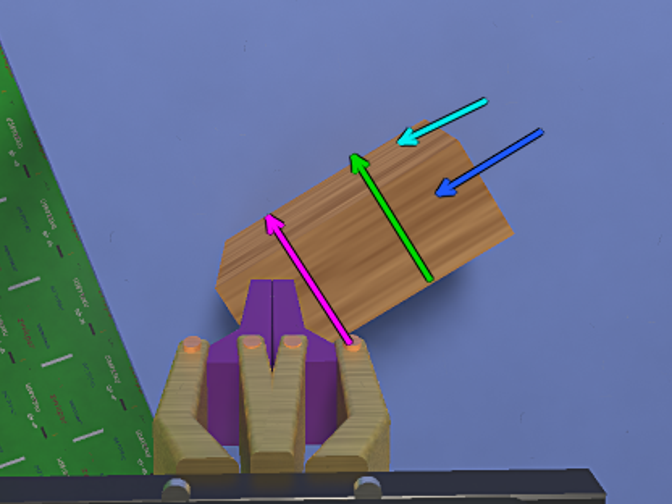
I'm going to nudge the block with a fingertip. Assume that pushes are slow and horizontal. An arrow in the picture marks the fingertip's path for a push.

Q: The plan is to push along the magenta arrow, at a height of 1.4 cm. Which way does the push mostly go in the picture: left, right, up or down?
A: up

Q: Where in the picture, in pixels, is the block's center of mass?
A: (355, 237)

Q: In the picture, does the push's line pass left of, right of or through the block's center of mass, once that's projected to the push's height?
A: Left of it

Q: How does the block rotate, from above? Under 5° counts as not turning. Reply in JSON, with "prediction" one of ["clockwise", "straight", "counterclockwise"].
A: {"prediction": "clockwise"}
